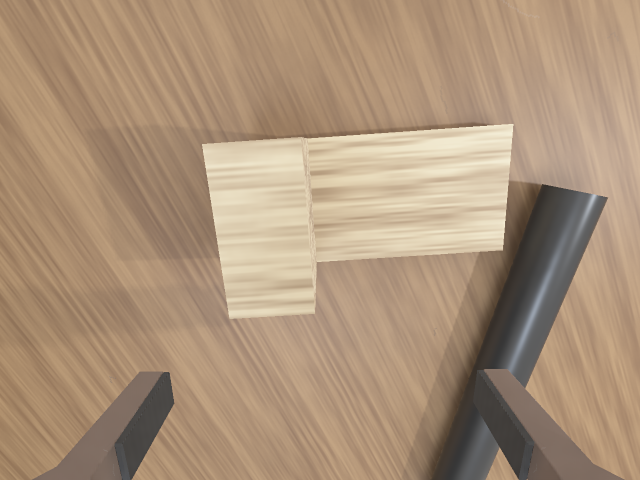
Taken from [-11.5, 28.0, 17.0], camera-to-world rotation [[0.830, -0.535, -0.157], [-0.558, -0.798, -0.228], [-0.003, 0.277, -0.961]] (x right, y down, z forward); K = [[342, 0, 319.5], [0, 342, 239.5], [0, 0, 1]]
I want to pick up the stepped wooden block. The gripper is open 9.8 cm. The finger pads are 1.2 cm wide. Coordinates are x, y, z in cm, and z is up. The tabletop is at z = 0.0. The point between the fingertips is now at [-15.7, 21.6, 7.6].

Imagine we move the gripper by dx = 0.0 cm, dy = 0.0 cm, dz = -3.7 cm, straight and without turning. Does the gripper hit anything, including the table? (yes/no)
no

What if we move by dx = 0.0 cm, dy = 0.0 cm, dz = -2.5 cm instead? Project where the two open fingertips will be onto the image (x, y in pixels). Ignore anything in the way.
[199, 343] and [447, 341]

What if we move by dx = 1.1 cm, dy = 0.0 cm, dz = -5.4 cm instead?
[238, 296] and [446, 295]

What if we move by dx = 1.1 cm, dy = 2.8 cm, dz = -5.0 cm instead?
[197, 253] and [418, 251]

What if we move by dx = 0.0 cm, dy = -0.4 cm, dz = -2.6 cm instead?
[206, 350] and [451, 348]

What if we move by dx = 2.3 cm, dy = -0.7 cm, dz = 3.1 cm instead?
[213, 455] and [638, 453]
